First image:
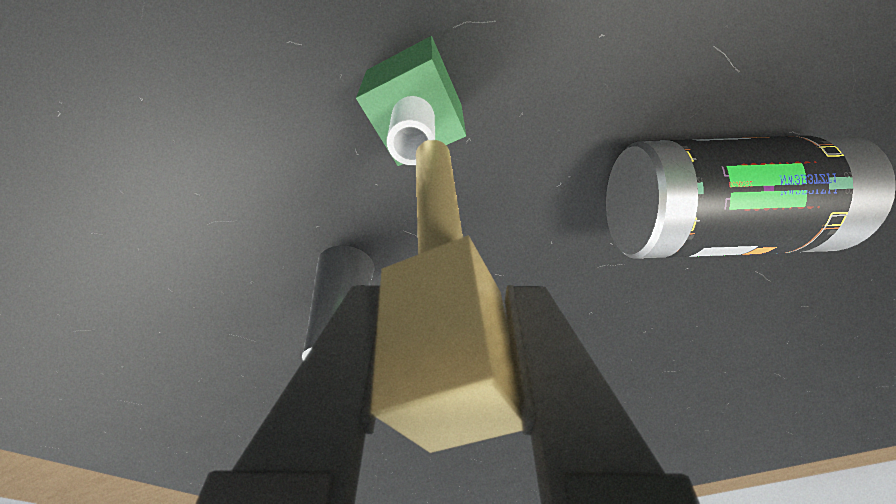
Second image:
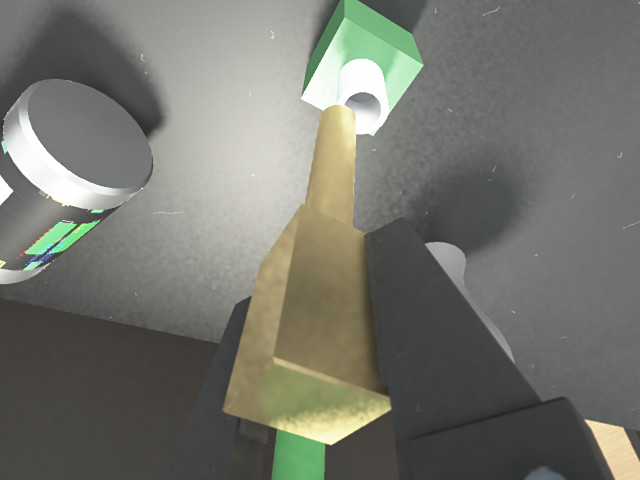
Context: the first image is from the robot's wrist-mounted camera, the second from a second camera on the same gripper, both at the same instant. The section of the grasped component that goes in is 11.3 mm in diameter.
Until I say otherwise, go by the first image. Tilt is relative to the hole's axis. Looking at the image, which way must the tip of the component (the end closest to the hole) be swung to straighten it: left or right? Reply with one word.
right
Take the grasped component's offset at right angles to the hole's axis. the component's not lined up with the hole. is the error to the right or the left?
to the right
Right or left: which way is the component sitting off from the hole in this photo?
right
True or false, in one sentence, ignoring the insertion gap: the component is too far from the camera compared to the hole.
True, it is too far from the camera.
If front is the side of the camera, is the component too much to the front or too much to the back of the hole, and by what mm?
Too much to the back, 2 mm.
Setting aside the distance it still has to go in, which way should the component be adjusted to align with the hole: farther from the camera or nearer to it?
Nearer
